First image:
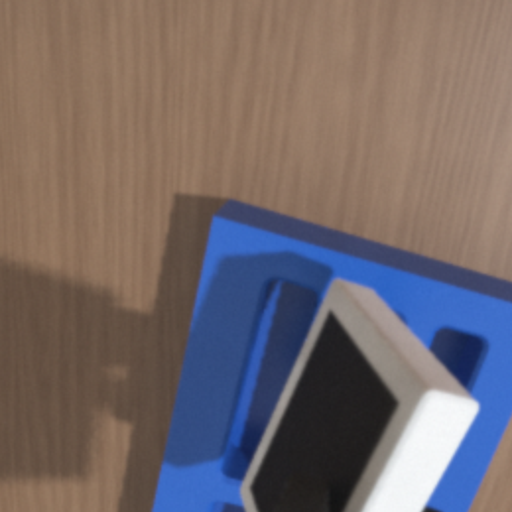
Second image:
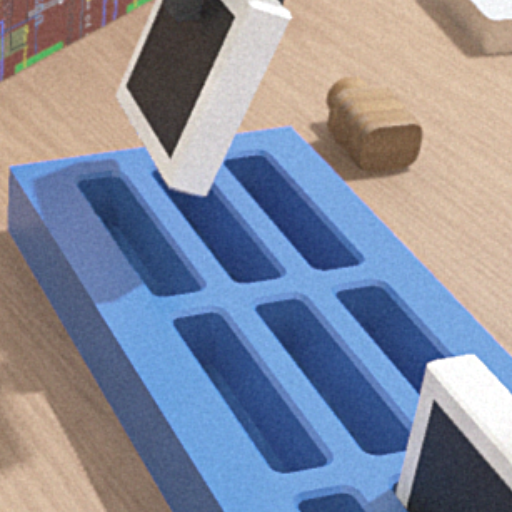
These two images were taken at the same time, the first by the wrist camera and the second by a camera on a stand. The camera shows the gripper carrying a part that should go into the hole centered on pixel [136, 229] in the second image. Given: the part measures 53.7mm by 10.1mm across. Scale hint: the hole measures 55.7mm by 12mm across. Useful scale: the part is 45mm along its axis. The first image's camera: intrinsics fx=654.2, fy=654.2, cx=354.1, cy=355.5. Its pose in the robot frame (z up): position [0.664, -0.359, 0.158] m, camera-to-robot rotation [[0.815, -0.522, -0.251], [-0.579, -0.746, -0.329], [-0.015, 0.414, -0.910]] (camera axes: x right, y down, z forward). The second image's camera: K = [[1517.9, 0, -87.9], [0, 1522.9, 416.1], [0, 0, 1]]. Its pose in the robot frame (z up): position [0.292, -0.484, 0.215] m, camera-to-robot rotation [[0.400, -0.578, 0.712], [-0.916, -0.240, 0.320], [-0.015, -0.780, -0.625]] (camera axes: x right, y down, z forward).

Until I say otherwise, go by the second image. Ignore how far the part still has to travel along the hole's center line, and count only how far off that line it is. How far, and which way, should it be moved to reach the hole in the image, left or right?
3.1 mm left
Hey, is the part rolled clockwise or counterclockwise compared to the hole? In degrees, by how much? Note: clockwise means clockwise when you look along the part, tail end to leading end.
Clockwise, 8 deg
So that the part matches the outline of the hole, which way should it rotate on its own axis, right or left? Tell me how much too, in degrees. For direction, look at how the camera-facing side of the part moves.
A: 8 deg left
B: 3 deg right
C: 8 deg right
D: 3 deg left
C
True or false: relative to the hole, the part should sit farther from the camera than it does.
False
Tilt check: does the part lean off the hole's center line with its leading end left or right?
Left
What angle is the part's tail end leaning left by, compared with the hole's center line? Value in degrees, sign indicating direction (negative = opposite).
-18
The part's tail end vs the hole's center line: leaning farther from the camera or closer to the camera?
Farther
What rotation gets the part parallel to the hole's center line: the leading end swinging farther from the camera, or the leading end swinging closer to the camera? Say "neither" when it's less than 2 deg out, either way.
Farther
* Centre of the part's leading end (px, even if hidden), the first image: (303, 395)
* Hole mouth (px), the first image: (266, 391)
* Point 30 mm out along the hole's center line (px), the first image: (245, 461)
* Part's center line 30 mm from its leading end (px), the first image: (348, 482)
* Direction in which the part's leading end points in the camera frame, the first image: [-0.33, -0.46, 0.82]
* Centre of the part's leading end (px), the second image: (157, 145)
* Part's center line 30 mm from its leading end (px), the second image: (209, 29)
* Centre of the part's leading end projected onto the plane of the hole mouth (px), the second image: (151, 203)
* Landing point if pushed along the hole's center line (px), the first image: (309, 362)
